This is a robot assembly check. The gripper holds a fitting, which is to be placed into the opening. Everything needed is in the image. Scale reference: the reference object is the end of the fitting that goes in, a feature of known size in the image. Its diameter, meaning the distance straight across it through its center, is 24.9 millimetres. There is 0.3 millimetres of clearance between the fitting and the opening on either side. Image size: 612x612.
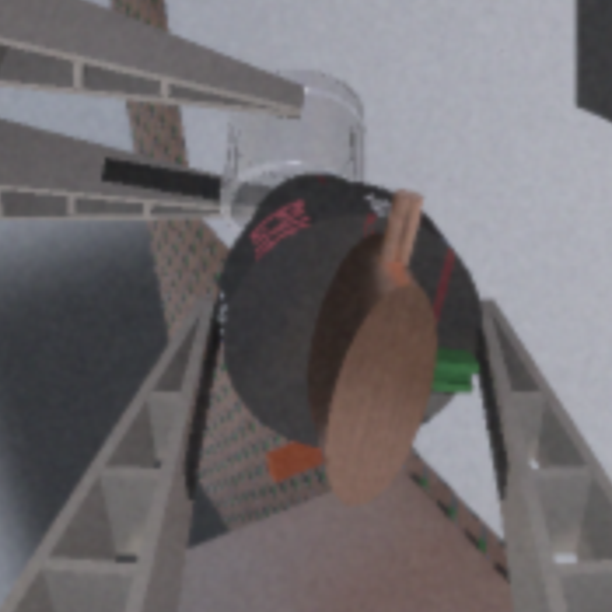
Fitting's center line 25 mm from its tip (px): [333, 285]
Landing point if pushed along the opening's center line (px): [314, 189]

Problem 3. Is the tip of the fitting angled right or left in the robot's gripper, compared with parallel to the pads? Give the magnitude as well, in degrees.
9.6° left

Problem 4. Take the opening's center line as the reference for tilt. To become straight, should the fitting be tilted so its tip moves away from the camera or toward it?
It should be tilted so its tip moves toward the camera.
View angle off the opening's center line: 52.6°

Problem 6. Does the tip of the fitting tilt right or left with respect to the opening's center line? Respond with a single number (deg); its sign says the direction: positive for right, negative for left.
-7.9

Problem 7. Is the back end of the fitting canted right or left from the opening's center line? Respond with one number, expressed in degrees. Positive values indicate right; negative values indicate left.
7.9
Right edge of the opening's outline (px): [355, 212]
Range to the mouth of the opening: 19.9 cm
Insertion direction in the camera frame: [0.00, -0.75, 0.66]
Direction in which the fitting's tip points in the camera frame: [-0.16, -0.26, 0.95]

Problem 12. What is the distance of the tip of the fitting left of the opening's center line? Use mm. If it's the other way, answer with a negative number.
-4.2

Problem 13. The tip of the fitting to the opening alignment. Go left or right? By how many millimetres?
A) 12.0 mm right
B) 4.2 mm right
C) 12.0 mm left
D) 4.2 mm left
D
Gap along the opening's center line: 10.5 mm

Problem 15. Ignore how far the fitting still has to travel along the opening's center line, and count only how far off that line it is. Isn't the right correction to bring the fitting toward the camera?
No
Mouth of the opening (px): [292, 210]
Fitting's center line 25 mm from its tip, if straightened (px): [310, 348]
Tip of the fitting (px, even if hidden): [313, 233]
